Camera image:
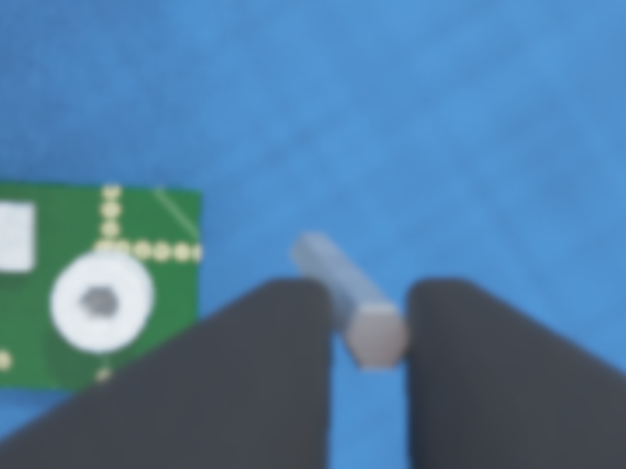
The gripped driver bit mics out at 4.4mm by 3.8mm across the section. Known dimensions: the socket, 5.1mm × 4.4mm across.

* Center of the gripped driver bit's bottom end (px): (311, 252)
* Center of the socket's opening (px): (98, 305)
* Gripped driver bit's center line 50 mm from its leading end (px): (349, 302)
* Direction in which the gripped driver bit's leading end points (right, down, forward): [-0.08, 0.01, 1.00]

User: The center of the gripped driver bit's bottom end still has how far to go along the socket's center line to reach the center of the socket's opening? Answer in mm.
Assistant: Hard to tell when looking along the axis: about 17 to 40 mm. A side view would help.
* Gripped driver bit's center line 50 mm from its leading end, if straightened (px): (274, 362)
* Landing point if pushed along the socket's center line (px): (326, 208)

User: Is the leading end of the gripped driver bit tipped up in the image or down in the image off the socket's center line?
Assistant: Down

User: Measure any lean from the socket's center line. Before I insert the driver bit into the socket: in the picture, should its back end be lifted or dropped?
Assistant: Dropped

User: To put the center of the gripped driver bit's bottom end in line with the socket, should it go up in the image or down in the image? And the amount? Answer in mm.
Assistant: Down, 11.2 mm

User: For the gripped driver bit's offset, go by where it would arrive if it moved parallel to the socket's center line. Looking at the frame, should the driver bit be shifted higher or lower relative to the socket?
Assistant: Lower

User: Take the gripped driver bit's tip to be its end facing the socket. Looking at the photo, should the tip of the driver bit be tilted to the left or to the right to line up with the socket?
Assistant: To the right.

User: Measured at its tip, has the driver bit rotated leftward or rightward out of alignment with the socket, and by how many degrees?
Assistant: Leftward, 6.2°
